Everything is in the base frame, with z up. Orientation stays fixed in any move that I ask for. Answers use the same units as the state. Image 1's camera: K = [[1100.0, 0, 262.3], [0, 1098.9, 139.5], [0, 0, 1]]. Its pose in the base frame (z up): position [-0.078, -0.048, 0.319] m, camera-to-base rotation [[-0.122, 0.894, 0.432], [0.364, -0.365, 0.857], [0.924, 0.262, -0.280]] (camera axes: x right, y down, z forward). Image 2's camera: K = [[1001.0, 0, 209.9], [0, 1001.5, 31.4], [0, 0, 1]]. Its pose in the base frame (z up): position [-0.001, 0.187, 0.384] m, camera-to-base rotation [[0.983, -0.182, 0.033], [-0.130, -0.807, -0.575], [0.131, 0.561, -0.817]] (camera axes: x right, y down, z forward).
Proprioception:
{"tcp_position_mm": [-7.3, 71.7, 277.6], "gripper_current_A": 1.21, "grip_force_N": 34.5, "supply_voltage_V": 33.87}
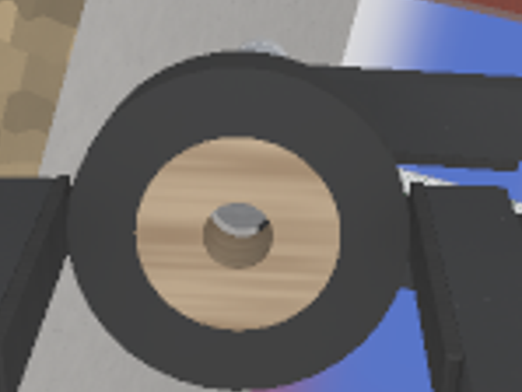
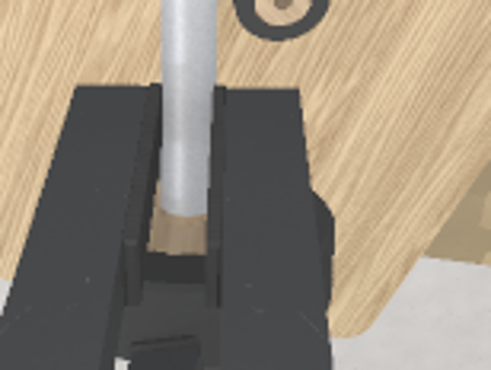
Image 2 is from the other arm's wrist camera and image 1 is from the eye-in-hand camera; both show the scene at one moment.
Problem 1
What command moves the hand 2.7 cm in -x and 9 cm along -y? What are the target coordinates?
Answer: [-34.3, -18.3, 277.6]
